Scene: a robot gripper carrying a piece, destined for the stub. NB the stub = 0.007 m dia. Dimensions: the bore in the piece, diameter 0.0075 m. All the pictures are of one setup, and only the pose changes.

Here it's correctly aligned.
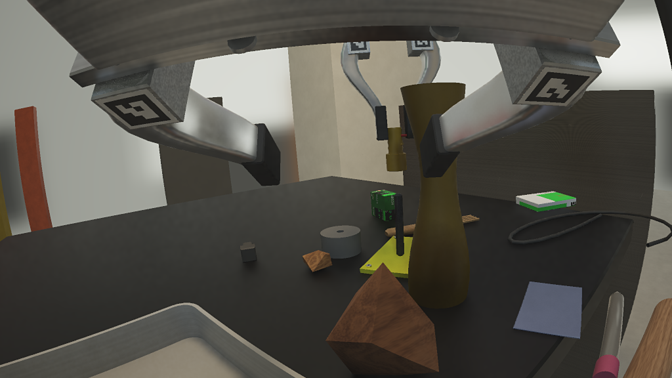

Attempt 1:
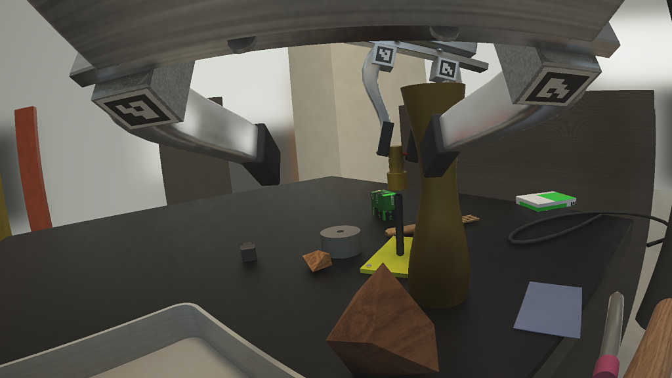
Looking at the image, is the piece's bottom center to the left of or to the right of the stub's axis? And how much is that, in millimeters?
Right, 0.2 mm
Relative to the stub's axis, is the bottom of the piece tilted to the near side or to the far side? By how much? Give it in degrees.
Far side, 2°
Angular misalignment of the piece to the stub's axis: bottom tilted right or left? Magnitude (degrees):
Right, 1°
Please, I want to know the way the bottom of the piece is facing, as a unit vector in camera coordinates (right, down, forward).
[0.11, 0.97, 0.21]

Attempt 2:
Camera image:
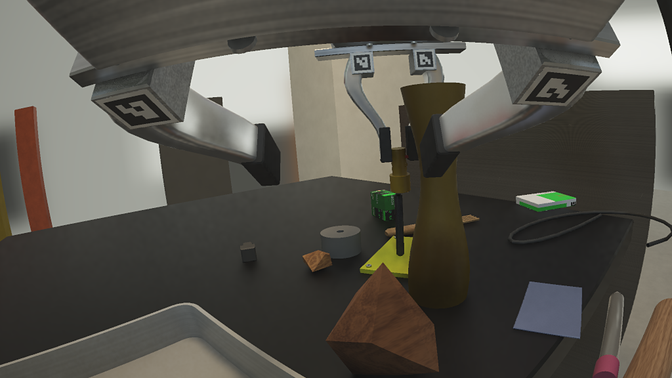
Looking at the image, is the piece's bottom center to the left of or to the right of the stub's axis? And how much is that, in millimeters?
Right, 2.3 mm
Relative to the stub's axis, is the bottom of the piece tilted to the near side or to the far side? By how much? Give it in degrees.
Far side, 6°
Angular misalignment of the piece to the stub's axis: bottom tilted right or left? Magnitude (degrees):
0°
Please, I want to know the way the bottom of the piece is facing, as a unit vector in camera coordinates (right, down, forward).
[0.11, 0.96, 0.27]
